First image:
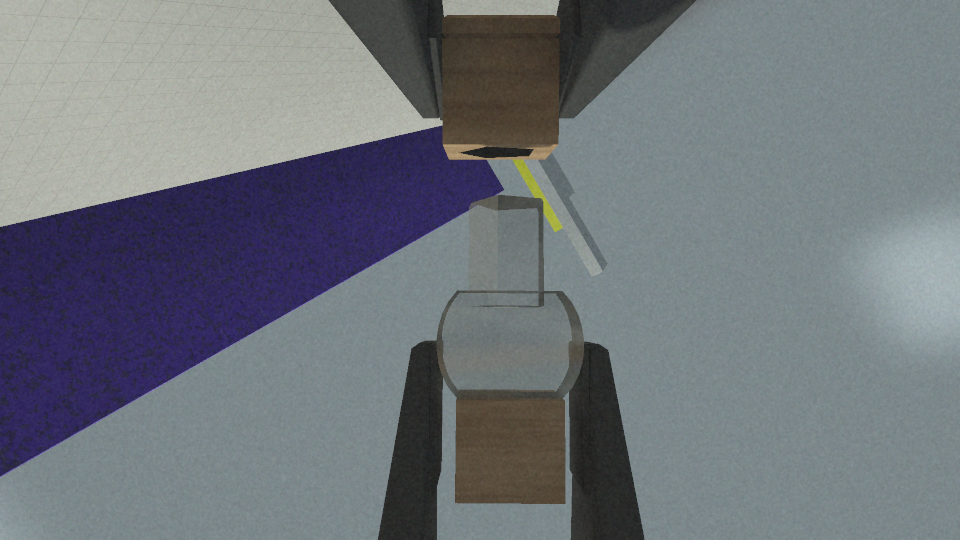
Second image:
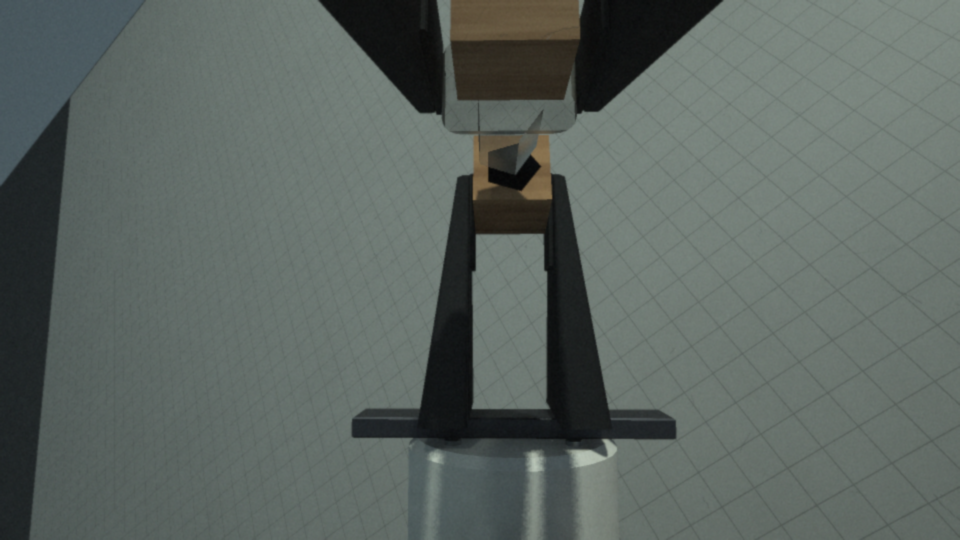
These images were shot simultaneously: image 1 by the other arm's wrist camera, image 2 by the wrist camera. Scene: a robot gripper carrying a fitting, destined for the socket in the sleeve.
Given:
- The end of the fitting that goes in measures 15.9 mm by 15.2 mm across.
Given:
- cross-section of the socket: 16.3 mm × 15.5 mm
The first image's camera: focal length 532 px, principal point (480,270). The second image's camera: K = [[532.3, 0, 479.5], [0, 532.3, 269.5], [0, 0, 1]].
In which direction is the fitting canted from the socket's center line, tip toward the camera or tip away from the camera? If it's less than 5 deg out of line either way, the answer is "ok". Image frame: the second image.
Away

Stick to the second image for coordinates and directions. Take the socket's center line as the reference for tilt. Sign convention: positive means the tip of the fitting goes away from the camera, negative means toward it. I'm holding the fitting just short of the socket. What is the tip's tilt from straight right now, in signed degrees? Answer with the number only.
9.5

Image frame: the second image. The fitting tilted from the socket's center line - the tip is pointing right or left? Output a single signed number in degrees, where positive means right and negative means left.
-0.9
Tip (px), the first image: (508,203)
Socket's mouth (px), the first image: (498,152)
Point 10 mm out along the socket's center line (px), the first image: (498,200)
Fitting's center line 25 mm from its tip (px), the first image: (508,321)
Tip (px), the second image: (505,148)
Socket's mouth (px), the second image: (511,166)
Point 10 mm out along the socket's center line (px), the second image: (512,146)
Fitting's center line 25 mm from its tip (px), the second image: (507,101)
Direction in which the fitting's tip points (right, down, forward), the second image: [0.02, 0.20, 0.98]
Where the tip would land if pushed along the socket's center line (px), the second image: (504,169)
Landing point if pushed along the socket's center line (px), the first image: (508,152)

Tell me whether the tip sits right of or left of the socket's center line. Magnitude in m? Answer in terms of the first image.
0.002 m right

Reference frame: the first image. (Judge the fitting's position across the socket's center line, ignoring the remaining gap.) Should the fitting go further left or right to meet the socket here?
left
